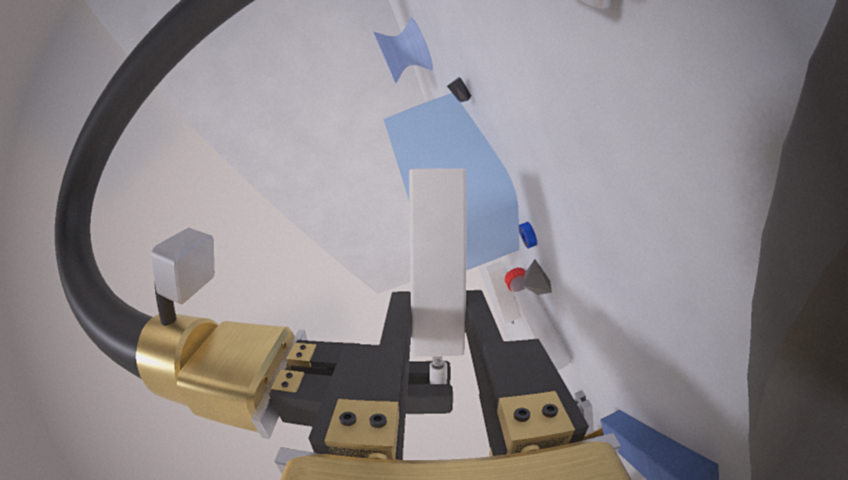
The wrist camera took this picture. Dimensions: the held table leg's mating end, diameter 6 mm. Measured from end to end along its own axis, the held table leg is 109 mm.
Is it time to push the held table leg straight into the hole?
Not yet. Swing the held table leg's rear end 6° towards the camera, pivoting on its tip. Shift the held table leg 1 mm right and 2 mm towards the camera. Then slide it straight in.
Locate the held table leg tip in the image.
(437, 363)
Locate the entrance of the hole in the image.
(438, 365)
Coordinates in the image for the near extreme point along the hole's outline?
(438, 369)
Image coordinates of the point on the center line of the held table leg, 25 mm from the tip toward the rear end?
(437, 327)
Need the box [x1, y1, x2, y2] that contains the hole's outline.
[432, 361, 444, 369]
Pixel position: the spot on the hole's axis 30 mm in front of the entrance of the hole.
(438, 324)
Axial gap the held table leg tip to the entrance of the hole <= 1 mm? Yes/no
Yes
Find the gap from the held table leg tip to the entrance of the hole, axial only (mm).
0
